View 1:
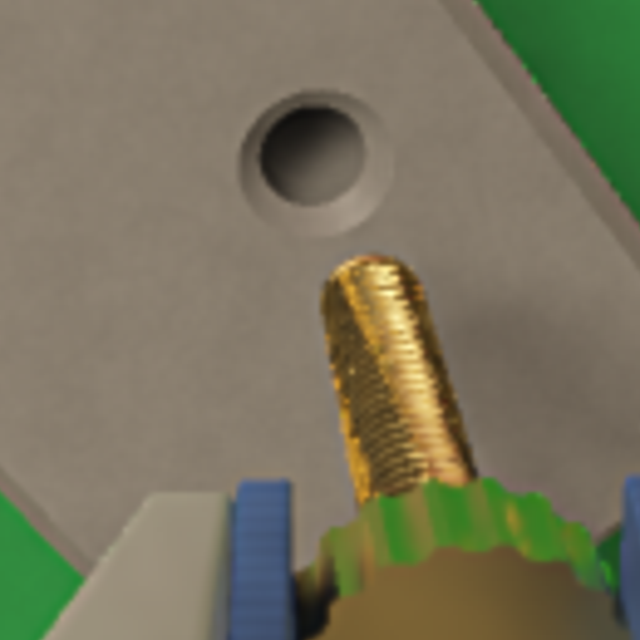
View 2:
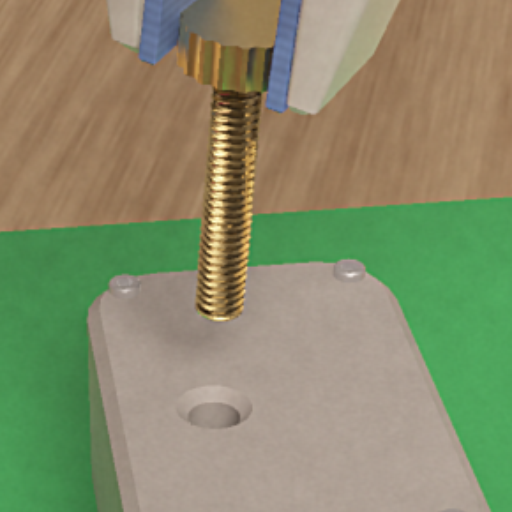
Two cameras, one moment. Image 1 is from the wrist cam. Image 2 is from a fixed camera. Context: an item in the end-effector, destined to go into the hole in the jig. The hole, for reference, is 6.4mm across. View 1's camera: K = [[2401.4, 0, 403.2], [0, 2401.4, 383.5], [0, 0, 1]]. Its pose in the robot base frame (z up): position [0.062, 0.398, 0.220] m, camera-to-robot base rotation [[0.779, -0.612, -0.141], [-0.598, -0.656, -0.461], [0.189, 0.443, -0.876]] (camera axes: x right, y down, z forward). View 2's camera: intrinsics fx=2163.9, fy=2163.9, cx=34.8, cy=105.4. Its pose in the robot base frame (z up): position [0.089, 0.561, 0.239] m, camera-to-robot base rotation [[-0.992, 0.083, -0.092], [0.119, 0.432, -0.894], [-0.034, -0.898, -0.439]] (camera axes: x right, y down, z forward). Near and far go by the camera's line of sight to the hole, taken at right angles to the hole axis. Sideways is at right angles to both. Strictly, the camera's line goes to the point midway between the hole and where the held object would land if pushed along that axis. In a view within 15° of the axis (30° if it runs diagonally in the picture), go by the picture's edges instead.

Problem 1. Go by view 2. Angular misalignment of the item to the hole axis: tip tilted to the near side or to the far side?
Far side
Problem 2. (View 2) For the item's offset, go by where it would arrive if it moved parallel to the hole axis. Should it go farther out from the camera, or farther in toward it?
Farther in toward the camera, 4 mm.
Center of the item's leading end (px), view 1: [372, 300]
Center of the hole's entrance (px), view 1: [316, 165]
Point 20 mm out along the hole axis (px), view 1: [378, 307]
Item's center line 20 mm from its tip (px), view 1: [414, 474]
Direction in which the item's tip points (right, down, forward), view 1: [-0.11, -0.44, 0.89]
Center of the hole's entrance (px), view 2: [214, 406]
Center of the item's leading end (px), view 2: [218, 308]
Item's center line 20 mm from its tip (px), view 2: [231, 165]
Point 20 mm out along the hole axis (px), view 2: [214, 264]
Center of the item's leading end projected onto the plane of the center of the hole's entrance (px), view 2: [218, 389]
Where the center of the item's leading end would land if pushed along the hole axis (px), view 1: [337, 220]
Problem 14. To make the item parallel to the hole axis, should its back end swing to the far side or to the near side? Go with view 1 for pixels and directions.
Far side
